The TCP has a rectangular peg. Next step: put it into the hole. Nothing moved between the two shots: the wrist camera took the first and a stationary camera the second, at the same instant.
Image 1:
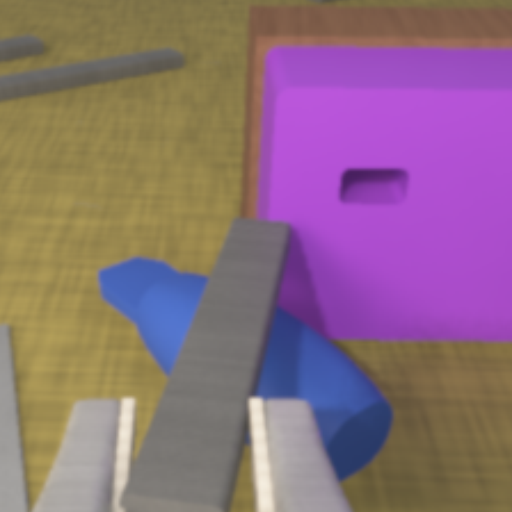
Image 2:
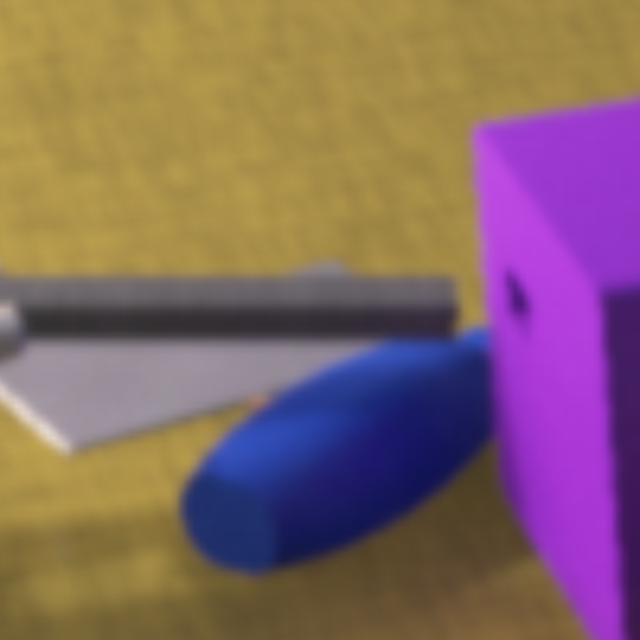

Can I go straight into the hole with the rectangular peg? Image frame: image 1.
No. Swing the rectangular peg's back end 9° right and 9° away from the camera, pivoting on its leading end. Shift the rectangular peg 22.9 mm right and 1.5 mm towards the camera. Then guide it straight in.
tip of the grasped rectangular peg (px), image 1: [261, 234]
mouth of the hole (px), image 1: [373, 186]
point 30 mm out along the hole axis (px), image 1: [407, 267]
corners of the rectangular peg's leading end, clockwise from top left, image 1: [232, 217], [291, 222], [290, 250], [231, 245]
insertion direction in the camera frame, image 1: [0.00, -0.47, 0.88]
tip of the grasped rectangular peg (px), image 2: [457, 309]
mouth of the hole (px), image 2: [519, 305]
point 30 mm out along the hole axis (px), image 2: [298, 342]
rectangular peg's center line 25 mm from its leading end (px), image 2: [274, 309]
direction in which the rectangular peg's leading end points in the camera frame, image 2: [0.99, 0.01, 0.10]
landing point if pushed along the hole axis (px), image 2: [484, 304]
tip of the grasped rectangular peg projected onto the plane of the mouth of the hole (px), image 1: [259, 224]

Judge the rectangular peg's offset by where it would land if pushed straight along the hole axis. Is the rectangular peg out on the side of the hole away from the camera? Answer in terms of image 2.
Yes

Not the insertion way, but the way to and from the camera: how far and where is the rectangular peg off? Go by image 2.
22.9 mm too far from the camera
